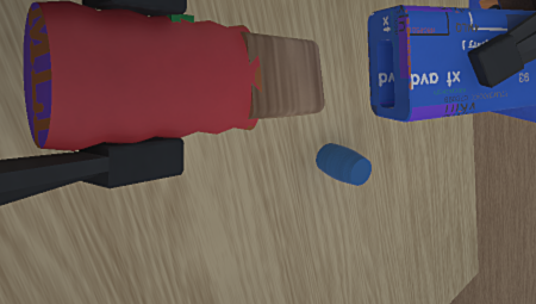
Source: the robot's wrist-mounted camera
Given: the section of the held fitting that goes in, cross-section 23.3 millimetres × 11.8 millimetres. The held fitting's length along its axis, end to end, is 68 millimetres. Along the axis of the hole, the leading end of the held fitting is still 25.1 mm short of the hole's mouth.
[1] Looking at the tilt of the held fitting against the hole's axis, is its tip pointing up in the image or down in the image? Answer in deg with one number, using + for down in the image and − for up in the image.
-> 3

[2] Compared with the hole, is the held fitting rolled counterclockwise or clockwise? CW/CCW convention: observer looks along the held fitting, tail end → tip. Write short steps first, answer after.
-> Across its tip, its midline runs from (305, 44) to (312, 112)
Matched to the hole, that would run from (309, 43) to (308, 112)
So it's rolled about 9° counterclockwise
=> Counterclockwise

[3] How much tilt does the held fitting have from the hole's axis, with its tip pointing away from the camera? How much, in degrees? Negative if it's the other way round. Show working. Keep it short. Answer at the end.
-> If it were straight, the held fitting would be seen about 73° from end-on
It's seen about 44° from end-on
Its tail end leans 73 - 44 = 29° toward the camera, so its tip points away from the camera
=> 29

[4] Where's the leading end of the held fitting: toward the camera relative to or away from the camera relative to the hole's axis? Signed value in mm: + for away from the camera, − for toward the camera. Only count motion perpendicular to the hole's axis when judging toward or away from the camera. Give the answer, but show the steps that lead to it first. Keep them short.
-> Tip at (308, 78), hole at (385, 74)
Gap along the axis ≈ 25.1 mm
Pushed straight in, it lands at (378, 74)
Its miss has a component of 6.7 px away from the camera
Scale that way ≈ 1.27 px/mm
Offset = 6.7 / 1.27 = 5.3 mm
=> 5.3

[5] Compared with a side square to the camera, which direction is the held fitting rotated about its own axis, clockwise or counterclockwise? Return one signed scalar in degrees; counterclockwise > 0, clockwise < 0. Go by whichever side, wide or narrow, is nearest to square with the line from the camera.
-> 9

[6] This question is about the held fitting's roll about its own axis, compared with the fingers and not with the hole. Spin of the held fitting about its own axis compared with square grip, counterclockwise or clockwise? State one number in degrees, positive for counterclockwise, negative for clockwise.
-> 9
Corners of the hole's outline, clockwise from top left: (376, 40), (392, 38), (395, 109), (379, 106)
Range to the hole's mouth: 14.6 cm
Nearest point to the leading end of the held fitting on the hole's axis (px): (313, 78)
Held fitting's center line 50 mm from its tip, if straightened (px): (116, 88)
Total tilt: 29°
